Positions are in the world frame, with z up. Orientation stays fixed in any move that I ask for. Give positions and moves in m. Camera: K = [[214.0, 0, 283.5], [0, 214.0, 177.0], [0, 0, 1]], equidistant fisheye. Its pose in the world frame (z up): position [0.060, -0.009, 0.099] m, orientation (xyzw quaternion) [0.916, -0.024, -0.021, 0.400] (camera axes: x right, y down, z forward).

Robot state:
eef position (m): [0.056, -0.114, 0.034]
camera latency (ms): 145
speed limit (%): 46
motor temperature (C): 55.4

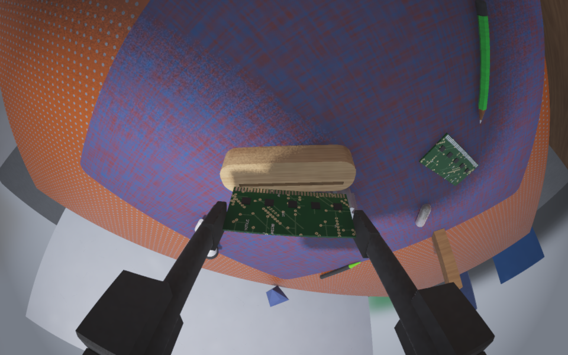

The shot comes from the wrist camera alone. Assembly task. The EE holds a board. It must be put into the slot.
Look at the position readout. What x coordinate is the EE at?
0.056

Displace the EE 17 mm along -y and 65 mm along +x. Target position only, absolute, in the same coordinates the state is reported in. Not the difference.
[0.121, -0.131, 0.034]
